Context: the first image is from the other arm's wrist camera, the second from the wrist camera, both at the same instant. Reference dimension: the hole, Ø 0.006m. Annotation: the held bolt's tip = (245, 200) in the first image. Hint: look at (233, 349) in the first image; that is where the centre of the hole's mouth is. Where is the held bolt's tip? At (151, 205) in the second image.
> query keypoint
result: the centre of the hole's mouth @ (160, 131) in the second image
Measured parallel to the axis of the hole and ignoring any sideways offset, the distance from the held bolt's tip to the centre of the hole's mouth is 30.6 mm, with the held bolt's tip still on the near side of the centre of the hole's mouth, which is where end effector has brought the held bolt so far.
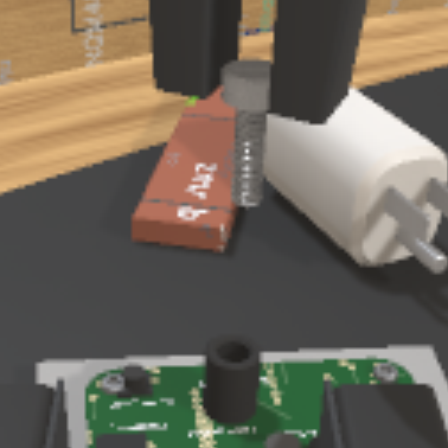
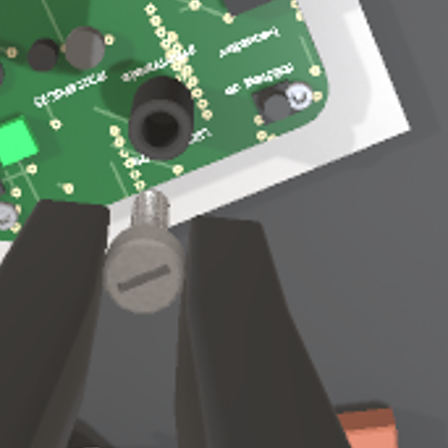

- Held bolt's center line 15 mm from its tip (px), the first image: (251, 116)
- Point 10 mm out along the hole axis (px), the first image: (237, 304)
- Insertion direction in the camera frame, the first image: [-0.03, 0.76, 0.64]
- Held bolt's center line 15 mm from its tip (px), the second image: (146, 251)
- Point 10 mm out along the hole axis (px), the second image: (157, 152)
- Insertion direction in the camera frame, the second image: [-0.07, -0.27, 0.96]
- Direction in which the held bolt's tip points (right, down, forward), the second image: [-0.08, -0.27, 0.96]
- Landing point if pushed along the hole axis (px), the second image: (160, 133)
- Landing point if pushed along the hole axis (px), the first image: (234, 348)
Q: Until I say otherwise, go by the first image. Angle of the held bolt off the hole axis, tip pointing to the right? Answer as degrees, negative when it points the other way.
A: 0
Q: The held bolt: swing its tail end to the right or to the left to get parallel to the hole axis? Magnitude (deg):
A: 0°
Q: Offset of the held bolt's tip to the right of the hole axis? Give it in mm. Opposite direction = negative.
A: 0
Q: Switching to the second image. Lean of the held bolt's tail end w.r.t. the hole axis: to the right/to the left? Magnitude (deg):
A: 0°
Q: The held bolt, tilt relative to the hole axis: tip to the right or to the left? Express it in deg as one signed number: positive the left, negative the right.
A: 0
